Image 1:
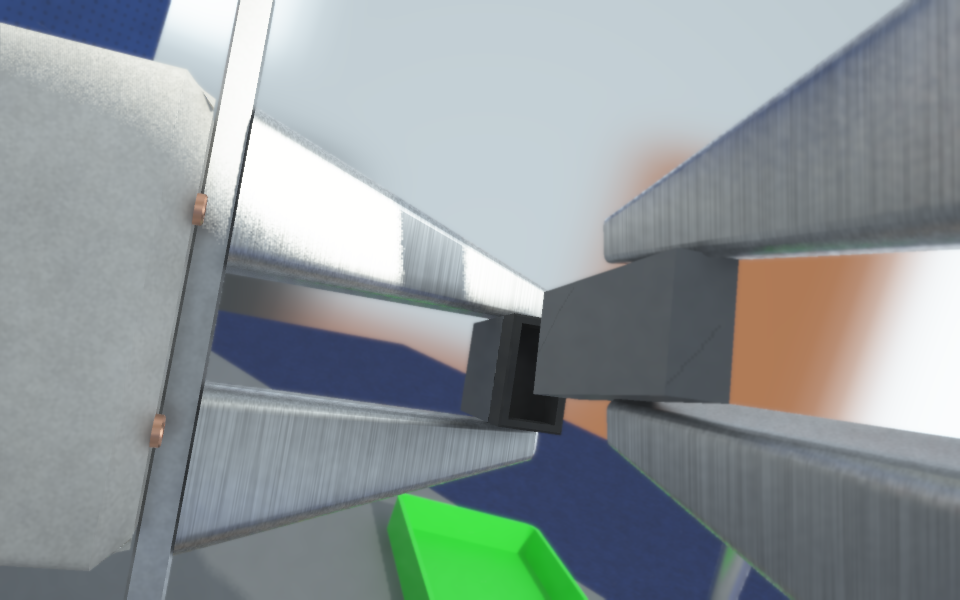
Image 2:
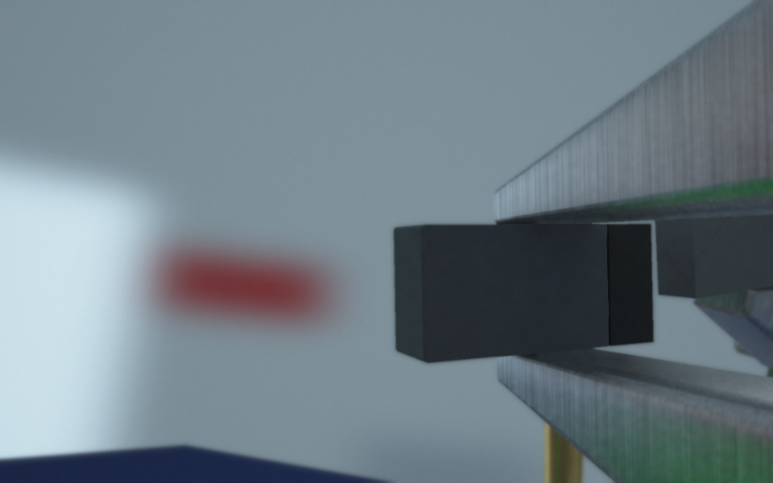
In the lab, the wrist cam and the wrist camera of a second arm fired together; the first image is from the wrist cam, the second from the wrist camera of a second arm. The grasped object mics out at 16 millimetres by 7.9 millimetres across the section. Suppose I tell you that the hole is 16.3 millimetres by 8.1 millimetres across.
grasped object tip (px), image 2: (674, 251)
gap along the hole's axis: 10 mm
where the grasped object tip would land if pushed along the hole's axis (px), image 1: (544, 346)
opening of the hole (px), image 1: (538, 374)
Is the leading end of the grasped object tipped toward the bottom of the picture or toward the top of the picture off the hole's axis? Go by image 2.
down
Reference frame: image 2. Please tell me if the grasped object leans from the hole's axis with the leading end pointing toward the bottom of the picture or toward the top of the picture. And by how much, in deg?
down, 4°
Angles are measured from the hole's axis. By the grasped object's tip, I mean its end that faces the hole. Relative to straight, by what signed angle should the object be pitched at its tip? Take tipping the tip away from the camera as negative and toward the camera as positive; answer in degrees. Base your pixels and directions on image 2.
-5°
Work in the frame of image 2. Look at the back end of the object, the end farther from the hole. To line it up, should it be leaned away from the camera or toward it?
Toward it
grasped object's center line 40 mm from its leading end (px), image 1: (701, 325)
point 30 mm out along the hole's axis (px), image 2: (755, 275)
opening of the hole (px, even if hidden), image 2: (630, 281)
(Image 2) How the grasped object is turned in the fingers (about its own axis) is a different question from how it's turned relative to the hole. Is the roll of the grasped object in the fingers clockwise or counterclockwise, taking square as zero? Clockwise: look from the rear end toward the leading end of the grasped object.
clockwise
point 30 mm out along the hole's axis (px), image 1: (596, 379)
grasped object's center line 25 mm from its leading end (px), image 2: (761, 242)
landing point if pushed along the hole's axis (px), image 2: (627, 253)
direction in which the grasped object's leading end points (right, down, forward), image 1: [-0.29, 0.11, 0.95]
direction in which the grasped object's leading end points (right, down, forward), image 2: [-0.89, 0.07, -0.46]
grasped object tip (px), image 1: (562, 345)
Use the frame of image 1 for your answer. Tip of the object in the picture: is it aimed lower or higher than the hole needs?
lower
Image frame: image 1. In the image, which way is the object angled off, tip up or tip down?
Tip down
